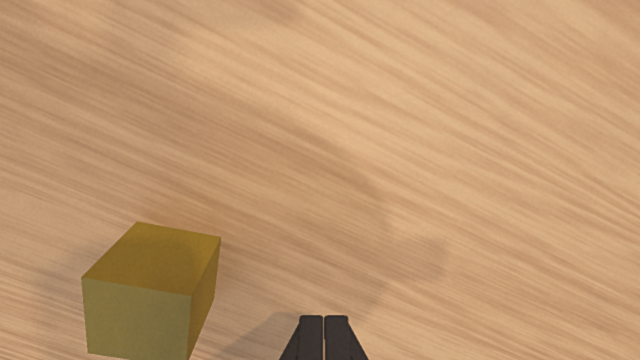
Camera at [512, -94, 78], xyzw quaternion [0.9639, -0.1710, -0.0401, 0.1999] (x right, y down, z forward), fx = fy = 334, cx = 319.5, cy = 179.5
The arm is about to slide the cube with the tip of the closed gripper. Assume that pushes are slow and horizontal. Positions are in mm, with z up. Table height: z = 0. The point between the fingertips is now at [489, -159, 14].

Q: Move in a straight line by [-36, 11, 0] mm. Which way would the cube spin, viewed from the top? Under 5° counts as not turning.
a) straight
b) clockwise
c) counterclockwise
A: b

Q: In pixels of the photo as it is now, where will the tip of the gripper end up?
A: [178, 329]
